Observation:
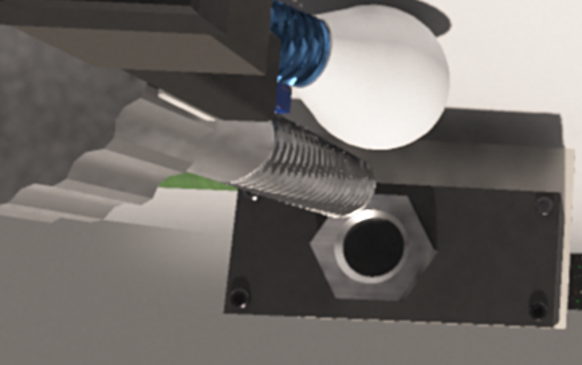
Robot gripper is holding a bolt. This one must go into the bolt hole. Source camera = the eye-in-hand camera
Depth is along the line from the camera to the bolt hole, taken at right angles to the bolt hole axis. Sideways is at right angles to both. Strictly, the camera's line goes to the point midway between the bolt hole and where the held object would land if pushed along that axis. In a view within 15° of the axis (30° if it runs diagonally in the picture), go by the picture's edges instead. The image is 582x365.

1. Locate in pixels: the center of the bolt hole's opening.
(371, 246)
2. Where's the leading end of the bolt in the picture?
(344, 186)
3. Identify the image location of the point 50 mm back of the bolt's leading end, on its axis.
(263, 152)
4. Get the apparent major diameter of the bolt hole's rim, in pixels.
63 px
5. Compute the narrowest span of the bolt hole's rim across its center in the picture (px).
60 px
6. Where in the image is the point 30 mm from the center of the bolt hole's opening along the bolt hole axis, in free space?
(345, 239)
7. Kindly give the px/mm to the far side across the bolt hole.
2.9
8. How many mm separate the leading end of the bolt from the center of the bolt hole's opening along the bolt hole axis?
31 mm
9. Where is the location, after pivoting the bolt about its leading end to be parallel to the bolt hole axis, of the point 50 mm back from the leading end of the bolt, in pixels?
(280, 155)
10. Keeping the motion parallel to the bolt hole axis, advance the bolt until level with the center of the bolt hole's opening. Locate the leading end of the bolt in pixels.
(372, 200)
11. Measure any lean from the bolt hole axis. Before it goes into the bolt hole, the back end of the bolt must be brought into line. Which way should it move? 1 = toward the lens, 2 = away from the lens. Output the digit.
1
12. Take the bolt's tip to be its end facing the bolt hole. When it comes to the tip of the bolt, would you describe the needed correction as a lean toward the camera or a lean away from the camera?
Away
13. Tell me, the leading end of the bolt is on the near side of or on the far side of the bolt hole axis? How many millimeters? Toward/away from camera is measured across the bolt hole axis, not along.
Far side, 6 mm
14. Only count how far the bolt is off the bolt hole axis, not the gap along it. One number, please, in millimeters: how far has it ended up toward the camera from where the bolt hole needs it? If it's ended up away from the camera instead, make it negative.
-6 mm
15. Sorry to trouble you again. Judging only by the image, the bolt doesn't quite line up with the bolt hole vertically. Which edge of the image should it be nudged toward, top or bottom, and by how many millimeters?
Bottom, 15 mm
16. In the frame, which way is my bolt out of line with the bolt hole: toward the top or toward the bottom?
top
